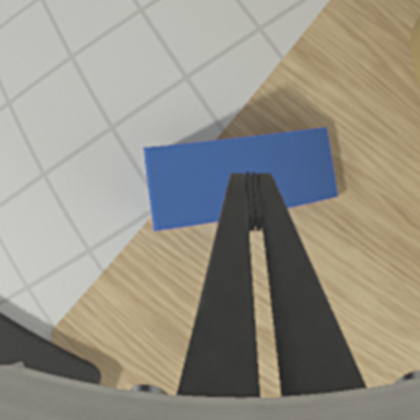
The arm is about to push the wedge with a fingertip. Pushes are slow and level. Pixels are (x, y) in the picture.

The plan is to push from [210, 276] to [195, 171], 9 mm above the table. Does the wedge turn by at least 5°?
Yes.
